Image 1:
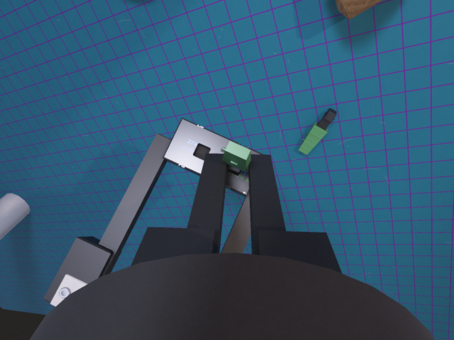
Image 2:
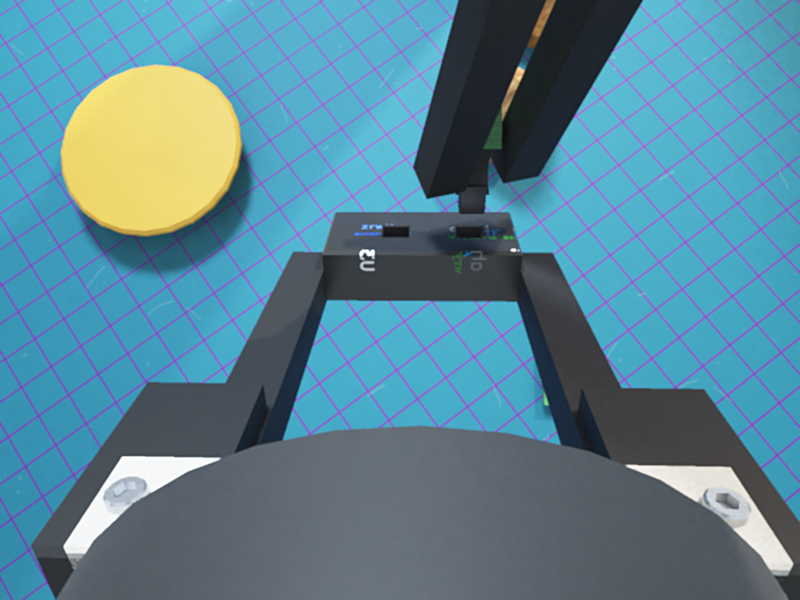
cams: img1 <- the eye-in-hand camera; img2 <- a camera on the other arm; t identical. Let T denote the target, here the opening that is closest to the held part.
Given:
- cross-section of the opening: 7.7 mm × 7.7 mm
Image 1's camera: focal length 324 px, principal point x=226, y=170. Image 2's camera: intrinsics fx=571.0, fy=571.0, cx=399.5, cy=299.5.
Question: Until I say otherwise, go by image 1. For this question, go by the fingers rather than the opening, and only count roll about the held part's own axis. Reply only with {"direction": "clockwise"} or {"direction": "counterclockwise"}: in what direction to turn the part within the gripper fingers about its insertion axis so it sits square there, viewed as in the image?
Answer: {"direction": "counterclockwise"}
